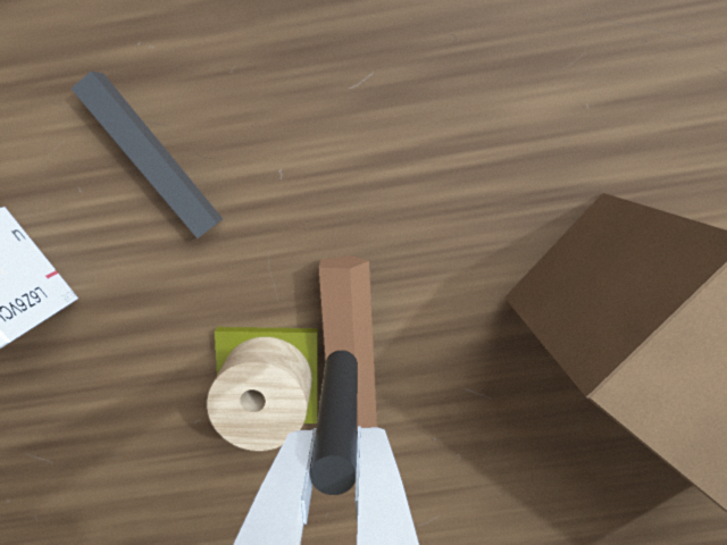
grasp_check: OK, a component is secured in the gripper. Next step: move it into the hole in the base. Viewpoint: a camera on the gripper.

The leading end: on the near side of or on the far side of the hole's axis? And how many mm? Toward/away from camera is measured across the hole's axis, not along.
38.8 mm to the near side
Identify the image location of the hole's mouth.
(252, 400)
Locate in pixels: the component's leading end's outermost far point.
(337, 379)
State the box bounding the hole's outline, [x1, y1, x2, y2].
[240, 389, 265, 412]
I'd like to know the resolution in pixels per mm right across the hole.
3.0
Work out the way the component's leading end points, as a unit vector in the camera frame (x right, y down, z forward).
[-0.01, -0.29, 0.96]
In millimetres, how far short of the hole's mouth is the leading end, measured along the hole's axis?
39.3 mm
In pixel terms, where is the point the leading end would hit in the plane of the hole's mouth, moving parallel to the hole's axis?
(345, 312)
